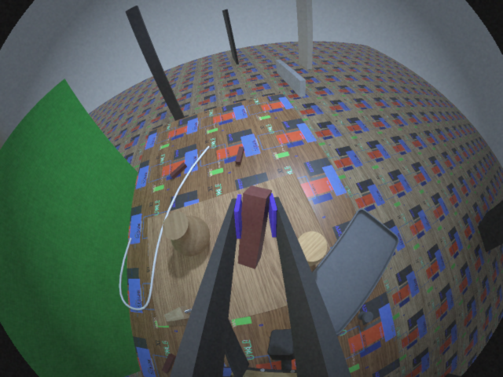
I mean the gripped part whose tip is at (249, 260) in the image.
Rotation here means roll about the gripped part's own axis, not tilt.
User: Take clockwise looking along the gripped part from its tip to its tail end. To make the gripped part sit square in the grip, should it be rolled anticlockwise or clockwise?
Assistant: Clockwise
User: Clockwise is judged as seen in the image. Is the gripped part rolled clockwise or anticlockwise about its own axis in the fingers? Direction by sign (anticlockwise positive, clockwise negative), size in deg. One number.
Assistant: -20
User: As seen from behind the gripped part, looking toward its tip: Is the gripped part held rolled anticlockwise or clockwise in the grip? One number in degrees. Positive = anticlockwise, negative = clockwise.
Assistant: -20
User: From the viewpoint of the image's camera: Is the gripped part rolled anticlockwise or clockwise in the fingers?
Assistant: Clockwise
